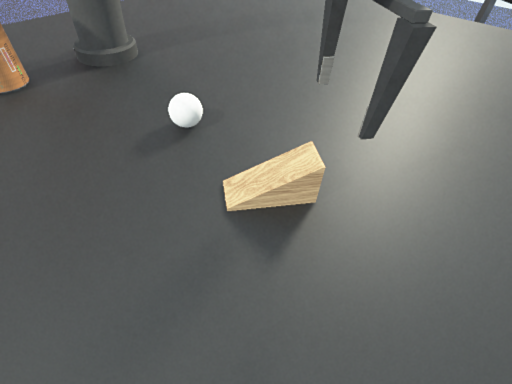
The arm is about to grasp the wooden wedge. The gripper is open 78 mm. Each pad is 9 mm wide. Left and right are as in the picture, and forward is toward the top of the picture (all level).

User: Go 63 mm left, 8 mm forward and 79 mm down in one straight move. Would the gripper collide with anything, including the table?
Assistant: Yes.
